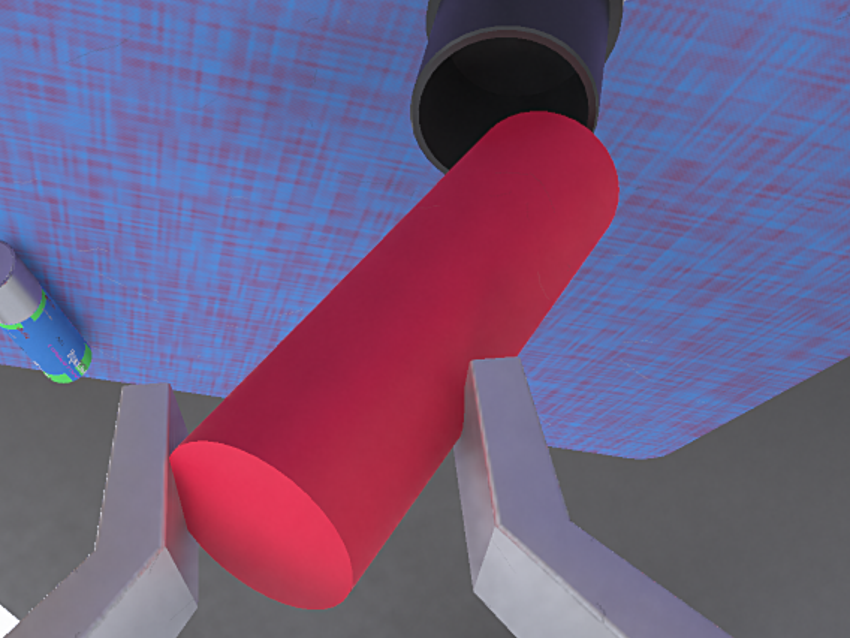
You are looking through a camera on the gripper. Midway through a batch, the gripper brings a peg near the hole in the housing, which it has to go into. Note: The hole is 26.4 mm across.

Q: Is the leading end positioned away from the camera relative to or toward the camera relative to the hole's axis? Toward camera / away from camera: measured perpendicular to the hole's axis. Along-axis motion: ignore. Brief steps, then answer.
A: Leading end at (540, 188), hole at (501, 117)
Gap along the axis ≈ 5.7 mm
Pushed straight in, it lands at (544, 165)
Its miss has a component of 44.0 px away from the camera
Scale that way ≈ 5.46 px/mm
Offset = 44.0 / 5.46 = 8.1 mm
Answer: away
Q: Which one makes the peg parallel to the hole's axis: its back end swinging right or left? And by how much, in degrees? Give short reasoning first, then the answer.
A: Leading end at (540, 188)
50 mm back along its center line: (392, 365)
If it were straight, that would be at (501, 434)
The difference has a component of 118.5 px left
At about 7.77 px/mm, that's 118.5 / 7.77 = 15.3 mm
Its back end leans asin(15.3 / 50) = 18° that way, so its leading end points right
Answer: right, 18°
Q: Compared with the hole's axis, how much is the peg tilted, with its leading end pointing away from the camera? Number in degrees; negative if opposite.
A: +8
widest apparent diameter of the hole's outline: 170 px
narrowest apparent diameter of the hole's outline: 148 px
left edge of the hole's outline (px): (418, 109)
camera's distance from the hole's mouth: 15.4 cm
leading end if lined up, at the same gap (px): (496, 139)
